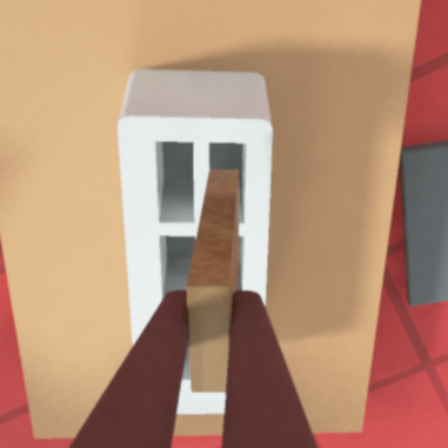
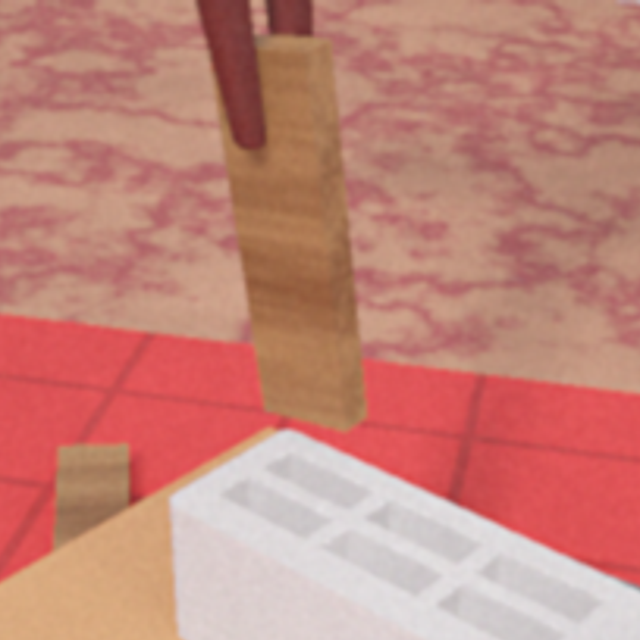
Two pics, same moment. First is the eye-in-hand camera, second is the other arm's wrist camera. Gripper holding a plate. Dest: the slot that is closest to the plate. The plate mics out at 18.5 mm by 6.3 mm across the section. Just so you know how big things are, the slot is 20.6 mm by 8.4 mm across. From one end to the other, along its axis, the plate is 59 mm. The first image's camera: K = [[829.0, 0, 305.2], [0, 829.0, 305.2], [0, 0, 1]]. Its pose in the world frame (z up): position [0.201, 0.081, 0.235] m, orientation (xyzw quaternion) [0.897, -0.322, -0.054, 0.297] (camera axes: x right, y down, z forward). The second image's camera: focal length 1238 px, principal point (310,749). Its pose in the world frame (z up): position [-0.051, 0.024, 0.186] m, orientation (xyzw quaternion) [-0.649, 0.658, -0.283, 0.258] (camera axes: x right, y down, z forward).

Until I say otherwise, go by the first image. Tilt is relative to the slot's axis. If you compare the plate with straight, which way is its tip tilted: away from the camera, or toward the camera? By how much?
Away from the camera, 8.5 degrees
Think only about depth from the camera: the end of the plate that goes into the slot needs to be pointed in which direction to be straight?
Toward the camera
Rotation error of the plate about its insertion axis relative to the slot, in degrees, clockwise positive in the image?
-1.5
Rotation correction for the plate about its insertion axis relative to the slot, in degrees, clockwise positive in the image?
+1.5
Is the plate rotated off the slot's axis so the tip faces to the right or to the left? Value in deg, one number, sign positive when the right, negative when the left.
+2.8
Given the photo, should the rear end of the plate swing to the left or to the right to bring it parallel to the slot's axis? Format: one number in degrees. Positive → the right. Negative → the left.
+2.8
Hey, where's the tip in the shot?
(224,210)
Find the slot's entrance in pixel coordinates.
(227,184)
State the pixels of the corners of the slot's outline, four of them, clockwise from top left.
(209,142), (247,143), (245,223), (209,223)
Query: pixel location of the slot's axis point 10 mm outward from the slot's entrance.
(228,204)
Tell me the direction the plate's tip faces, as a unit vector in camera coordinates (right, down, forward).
[-0.05, -0.44, 0.90]
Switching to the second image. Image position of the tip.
(315,414)
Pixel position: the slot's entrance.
(318,479)
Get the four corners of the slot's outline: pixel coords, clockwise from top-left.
(261,467), (290,450), (376,490), (347,510)
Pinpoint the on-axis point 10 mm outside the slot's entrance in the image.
(319,431)
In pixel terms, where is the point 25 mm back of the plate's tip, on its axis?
(297,274)
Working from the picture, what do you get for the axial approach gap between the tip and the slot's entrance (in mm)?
14 mm
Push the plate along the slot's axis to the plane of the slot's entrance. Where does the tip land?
(313,480)
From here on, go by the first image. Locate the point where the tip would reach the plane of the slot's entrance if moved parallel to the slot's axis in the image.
(223,182)
